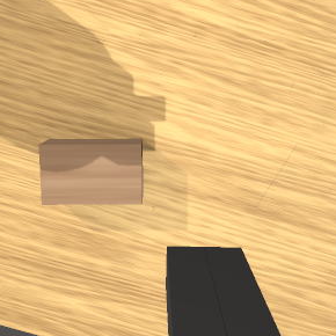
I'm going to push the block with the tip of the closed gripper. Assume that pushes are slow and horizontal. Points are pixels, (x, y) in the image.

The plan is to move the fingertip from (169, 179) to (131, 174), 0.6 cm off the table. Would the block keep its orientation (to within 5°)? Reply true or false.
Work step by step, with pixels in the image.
In the image, it goes mostly left.
The center of mass is at (93, 170).
The push's line passes through the center of mass.
Pushing left, through the center of mass, slides it with almost no turn.
Answer: true
